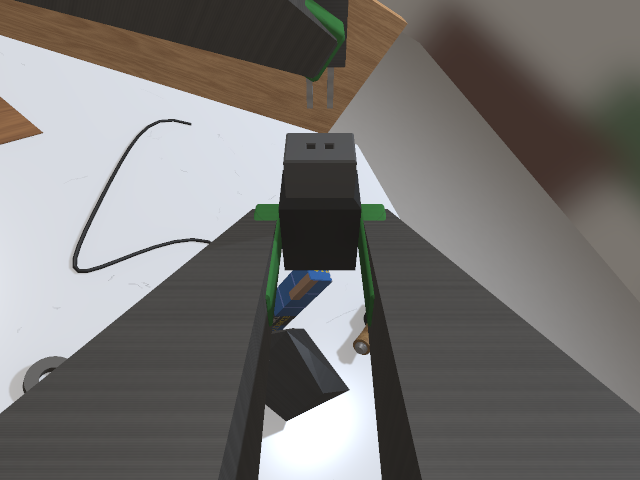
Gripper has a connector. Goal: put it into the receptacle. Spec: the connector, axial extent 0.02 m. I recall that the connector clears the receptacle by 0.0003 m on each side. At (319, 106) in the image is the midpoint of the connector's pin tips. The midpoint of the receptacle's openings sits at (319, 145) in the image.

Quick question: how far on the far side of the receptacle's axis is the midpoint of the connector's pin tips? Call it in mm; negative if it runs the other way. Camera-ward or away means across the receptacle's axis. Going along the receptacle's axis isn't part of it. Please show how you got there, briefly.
Tip at (319, 106), receptacle at (319, 145)
Gap along the axis ≈ 7.9 mm
Pushed straight in, it lands at (319, 145)
Its miss has a component of 0.0 px away from the camera
Scale that way ≈ 2.94 px/mm
Offset = 0.0 / 2.94 = 0.0 mm
So: 0.0
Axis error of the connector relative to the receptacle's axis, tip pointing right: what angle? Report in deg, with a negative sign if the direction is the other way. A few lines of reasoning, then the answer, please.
Tip at (319, 106)
10 mm back along its center line: (319, 47)
If it were straight, that would be at (319, 47)
The difference has a component of 0.0 px right
At about 6.36 px/mm, that's 0.0 / 6.36 = 0.0 mm
Its back end leans asin(0.0 / 10) = 0° that way
So: 0
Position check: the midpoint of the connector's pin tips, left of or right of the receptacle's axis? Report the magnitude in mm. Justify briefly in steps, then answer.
Tip at (319, 106), receptacle at (319, 145)
Gap along the axis ≈ 7.9 mm
Pushed straight in, it lands at (319, 145)
Its miss has a component of 0.0 px left
Scale that way ≈ 5.26 px/mm
Offset = 0.0 / 5.26 = 0.0 mm
So: 0.0 mm
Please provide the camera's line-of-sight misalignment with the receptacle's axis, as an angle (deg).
57°
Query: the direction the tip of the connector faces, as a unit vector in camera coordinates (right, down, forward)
[0.00, 0.69, 0.73]
